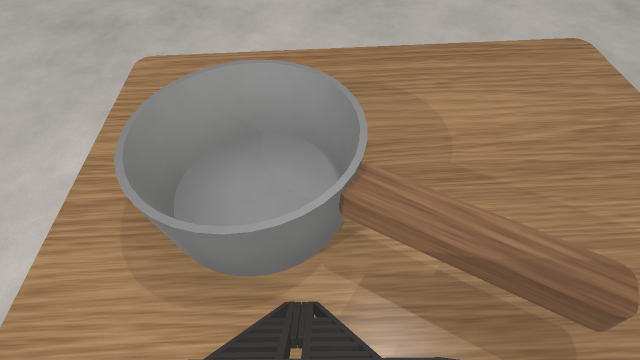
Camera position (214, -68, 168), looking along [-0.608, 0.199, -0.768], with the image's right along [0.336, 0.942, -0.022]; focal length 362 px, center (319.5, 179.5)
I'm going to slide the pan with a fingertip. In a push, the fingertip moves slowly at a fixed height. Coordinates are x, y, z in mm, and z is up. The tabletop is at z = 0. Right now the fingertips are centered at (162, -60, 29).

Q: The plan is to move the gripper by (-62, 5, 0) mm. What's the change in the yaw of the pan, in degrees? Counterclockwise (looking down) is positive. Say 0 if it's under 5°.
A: 0

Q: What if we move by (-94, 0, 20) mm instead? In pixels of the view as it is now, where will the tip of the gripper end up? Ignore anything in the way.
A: (242, 118)

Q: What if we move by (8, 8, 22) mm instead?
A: (326, 297)
